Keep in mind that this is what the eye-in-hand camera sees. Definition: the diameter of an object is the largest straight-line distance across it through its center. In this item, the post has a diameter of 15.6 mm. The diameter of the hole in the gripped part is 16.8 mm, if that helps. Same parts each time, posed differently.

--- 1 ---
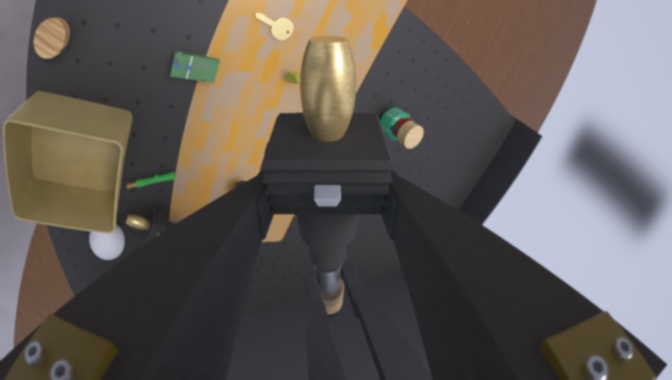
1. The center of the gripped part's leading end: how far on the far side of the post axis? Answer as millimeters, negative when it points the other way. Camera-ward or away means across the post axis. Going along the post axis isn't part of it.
0.0
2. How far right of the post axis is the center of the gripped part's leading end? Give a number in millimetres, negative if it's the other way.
0.0
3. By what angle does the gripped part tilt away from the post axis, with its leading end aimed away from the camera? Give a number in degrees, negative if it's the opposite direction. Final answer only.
0
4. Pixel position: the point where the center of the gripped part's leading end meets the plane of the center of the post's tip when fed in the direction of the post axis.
(327, 261)

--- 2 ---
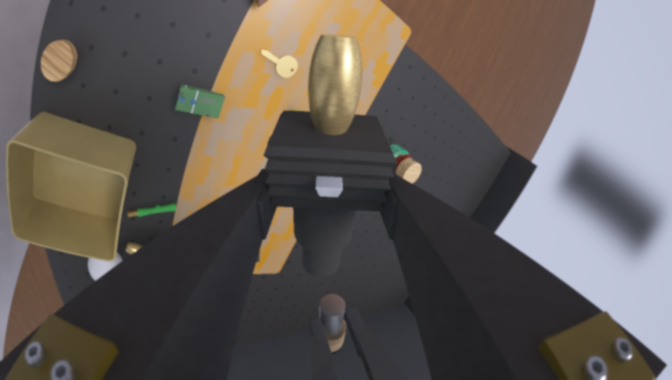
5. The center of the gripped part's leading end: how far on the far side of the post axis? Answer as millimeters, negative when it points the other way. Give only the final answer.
10.8
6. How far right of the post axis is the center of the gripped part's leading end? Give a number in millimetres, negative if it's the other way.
-7.6
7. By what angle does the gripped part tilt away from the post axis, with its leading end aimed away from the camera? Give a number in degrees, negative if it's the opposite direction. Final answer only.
0
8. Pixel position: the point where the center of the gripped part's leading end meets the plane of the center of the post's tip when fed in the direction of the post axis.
(320, 289)

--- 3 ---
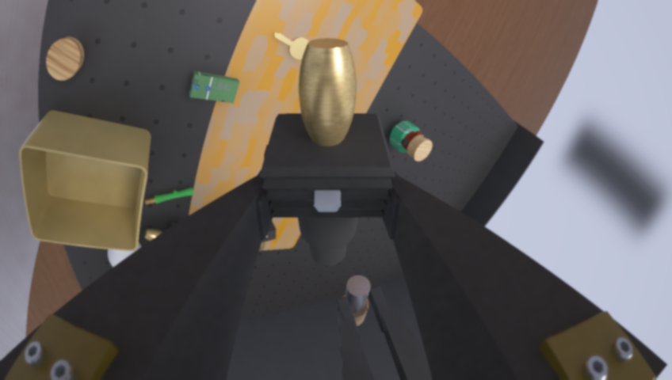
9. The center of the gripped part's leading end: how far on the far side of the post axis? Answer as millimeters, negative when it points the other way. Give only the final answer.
4.3
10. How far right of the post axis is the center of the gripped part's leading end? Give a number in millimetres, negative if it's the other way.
-20.6
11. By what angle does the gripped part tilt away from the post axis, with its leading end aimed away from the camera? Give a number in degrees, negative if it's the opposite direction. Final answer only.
3
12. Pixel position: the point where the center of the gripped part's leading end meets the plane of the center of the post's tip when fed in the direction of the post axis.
(328, 277)

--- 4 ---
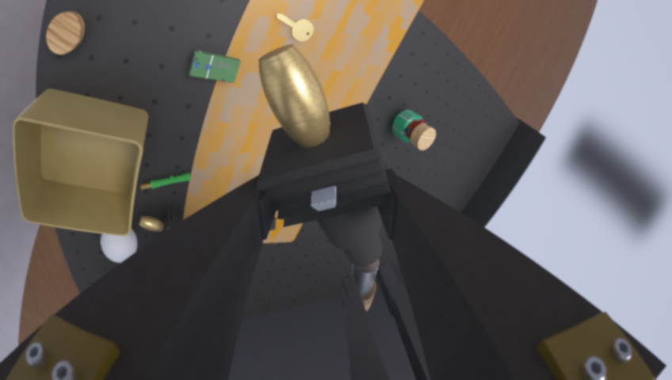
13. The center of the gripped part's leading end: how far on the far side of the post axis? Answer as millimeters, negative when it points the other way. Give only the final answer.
-0.9
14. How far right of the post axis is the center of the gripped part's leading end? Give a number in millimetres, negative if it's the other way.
-2.2
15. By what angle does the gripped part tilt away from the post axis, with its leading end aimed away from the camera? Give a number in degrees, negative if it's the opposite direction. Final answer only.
6
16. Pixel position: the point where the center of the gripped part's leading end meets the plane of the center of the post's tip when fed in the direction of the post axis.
(362, 262)

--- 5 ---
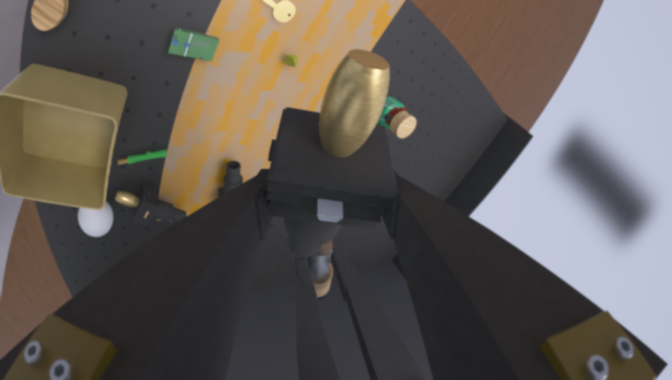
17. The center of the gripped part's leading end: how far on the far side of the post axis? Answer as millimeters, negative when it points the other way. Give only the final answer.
-0.7
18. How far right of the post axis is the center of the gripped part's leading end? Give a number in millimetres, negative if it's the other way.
-8.7
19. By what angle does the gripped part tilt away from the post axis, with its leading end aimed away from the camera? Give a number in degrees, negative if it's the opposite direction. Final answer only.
7
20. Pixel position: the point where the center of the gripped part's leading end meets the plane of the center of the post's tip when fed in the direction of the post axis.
(304, 244)

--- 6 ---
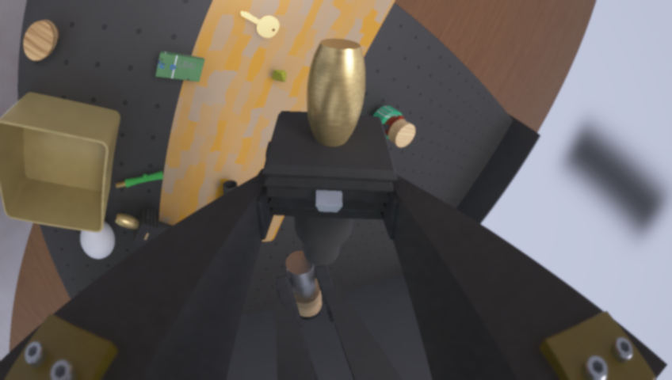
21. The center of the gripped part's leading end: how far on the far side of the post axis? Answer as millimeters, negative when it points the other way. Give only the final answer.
5.3
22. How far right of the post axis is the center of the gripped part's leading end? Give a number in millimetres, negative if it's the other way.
12.6
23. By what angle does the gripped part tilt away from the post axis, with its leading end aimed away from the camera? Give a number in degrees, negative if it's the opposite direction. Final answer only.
4
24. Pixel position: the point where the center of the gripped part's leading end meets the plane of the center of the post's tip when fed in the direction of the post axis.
(321, 252)

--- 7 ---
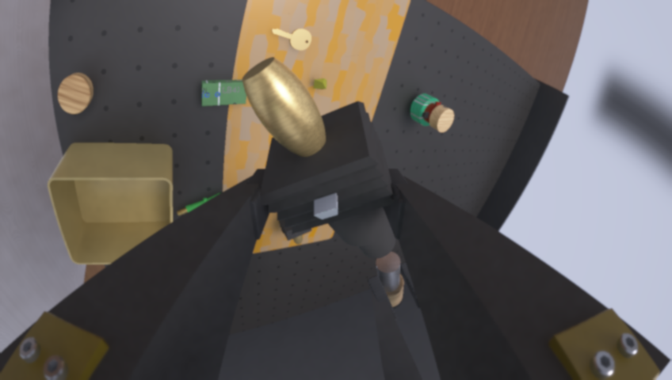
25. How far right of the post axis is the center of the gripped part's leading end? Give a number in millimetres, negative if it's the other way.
-5.0
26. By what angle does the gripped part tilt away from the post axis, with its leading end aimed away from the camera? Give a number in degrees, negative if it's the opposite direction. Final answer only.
4
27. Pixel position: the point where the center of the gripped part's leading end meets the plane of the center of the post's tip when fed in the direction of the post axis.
(380, 262)

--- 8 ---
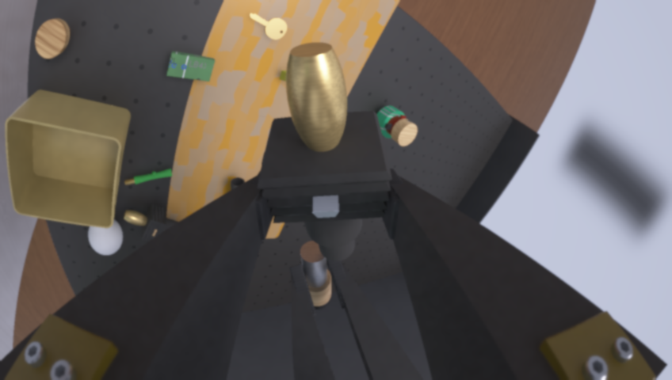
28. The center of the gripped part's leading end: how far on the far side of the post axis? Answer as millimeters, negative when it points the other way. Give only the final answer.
-0.8
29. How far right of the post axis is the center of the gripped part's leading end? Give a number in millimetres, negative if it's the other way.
13.7
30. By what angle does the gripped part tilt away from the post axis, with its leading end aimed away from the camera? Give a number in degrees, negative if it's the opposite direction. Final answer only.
7
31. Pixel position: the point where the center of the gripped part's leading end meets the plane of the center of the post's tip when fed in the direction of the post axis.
(336, 252)
